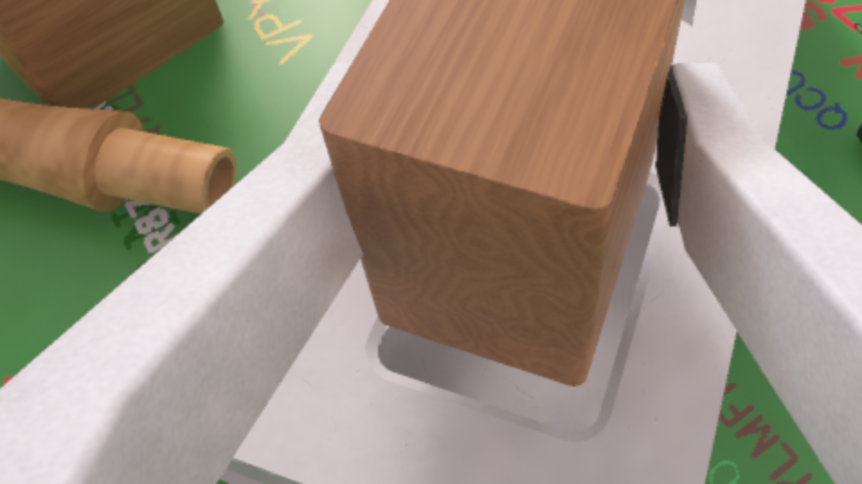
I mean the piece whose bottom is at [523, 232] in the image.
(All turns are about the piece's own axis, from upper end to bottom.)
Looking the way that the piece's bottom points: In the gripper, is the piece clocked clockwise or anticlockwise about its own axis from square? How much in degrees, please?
clockwise, 19 degrees
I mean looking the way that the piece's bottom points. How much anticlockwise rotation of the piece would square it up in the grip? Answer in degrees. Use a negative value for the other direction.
19
